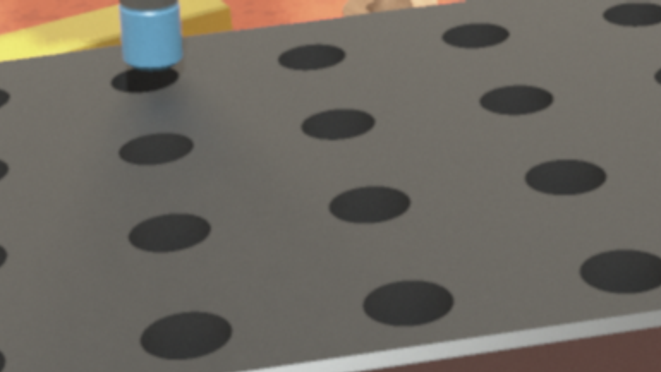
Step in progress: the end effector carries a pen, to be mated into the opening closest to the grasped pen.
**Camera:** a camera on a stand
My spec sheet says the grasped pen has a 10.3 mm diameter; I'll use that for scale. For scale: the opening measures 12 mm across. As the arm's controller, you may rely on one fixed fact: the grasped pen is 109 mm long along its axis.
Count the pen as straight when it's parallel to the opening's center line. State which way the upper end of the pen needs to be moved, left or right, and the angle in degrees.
Left, 4 degrees
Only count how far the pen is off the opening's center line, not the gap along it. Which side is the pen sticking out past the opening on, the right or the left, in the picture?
right
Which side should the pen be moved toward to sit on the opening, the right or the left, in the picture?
left
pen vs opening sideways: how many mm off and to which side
1.8 mm, right
